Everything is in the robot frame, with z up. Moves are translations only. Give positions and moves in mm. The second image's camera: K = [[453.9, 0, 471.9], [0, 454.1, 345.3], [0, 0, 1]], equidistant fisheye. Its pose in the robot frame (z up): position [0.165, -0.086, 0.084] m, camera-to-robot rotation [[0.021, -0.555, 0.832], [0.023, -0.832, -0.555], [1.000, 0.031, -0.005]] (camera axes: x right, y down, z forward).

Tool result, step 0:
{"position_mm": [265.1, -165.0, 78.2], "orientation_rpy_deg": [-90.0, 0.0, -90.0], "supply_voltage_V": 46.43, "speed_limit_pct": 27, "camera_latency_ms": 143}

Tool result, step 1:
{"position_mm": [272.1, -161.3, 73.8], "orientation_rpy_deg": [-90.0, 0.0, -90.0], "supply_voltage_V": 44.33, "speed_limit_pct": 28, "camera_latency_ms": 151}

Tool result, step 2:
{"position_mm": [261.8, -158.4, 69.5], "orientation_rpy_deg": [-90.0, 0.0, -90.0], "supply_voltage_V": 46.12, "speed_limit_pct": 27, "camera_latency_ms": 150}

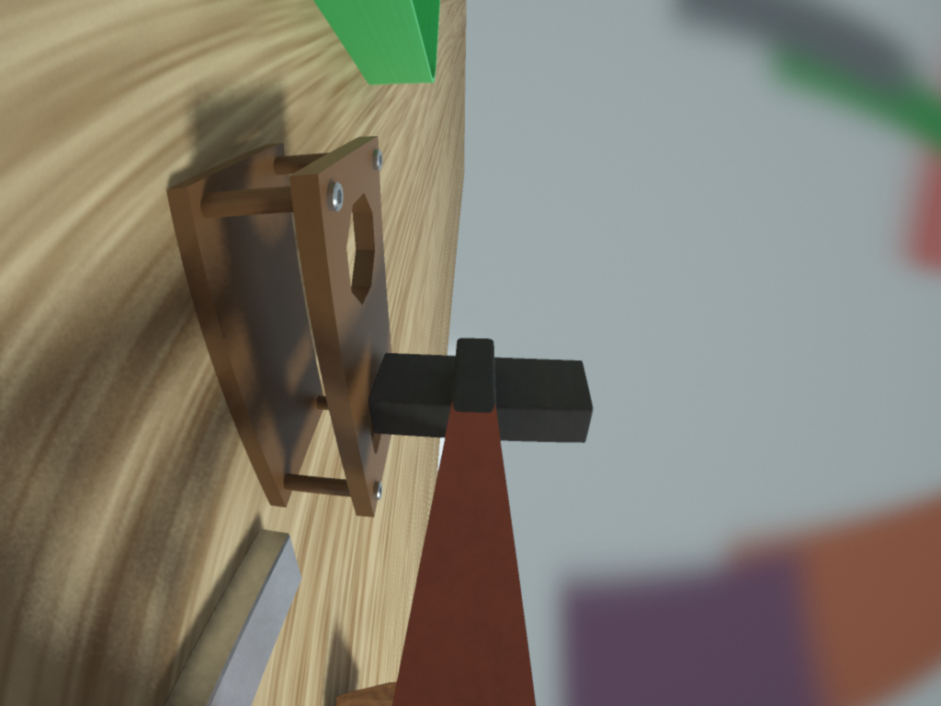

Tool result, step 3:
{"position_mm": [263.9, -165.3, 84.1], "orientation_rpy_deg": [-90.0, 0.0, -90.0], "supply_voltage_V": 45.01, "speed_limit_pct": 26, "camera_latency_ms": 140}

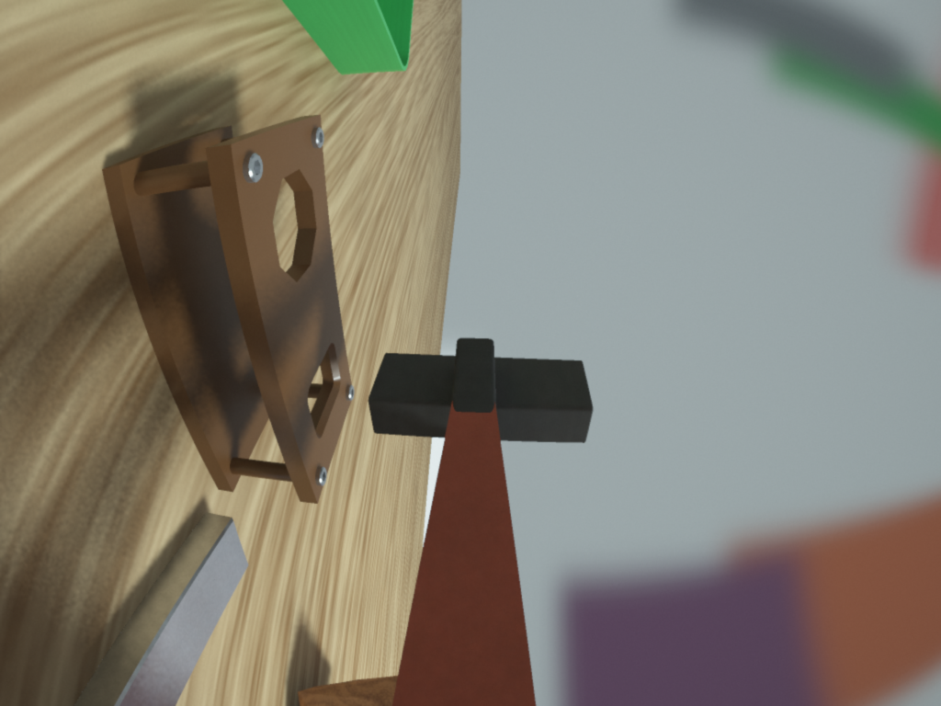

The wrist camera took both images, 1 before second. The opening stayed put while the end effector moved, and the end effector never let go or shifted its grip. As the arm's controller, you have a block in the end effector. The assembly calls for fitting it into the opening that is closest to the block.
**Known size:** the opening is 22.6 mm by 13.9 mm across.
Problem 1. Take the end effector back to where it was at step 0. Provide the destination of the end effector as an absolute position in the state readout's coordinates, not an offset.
[265.1, -165.0, 78.2]
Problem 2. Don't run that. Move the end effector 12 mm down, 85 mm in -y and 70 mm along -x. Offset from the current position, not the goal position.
[-70.0, -85.0, -12.0]
